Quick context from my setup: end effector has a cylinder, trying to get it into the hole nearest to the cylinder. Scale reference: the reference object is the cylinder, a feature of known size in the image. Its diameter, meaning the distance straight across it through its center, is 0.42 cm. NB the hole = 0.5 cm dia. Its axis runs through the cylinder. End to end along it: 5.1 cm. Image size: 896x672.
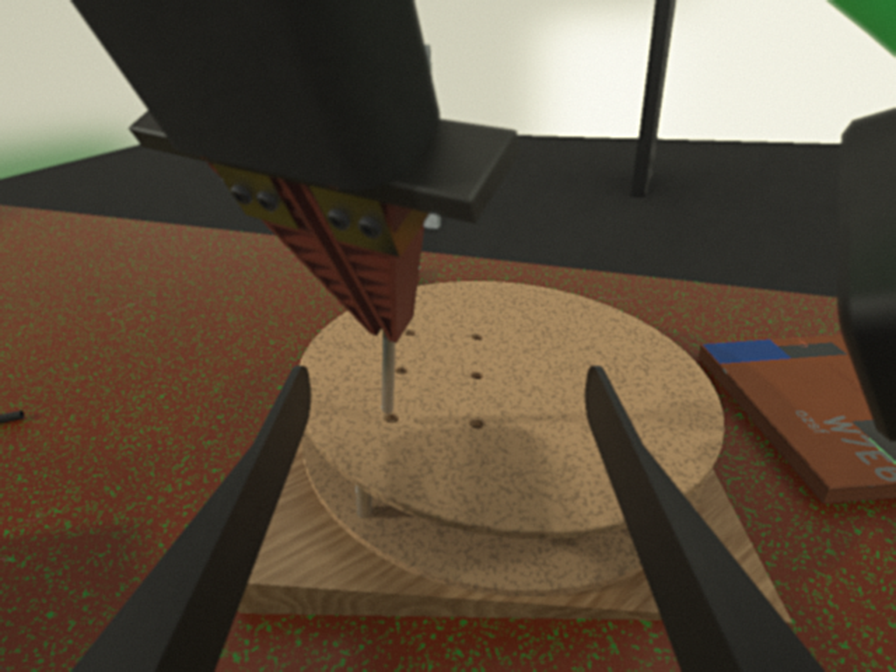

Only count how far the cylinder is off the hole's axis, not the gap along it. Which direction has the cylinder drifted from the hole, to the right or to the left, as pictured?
It has drifted to the left.

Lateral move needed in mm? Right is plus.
1.5 mm

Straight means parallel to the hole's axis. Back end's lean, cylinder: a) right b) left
a

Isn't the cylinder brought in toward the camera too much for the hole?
Yes
